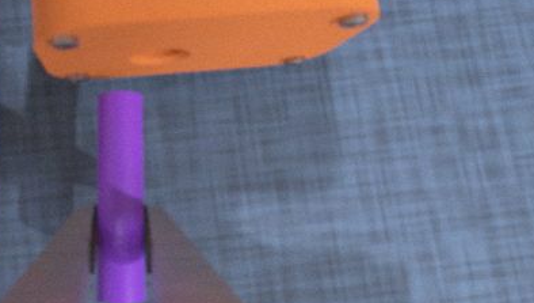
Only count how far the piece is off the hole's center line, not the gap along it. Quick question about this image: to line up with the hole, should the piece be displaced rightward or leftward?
It should be displaced rightward.
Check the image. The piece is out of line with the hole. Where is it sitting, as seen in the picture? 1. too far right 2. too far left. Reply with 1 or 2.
2
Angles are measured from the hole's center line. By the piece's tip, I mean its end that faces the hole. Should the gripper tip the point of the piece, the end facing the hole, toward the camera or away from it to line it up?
Toward the camera
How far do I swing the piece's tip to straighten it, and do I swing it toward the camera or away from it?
3°, toward the camera
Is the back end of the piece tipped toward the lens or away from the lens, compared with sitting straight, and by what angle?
Toward the lens, 3°
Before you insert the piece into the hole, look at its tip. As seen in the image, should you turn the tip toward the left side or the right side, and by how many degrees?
The left side, 4 degrees
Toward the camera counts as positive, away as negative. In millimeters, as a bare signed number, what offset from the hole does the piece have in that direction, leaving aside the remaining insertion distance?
-10
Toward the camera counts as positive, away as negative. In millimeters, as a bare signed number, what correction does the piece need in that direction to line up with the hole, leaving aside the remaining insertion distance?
10
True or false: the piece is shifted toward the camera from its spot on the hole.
False
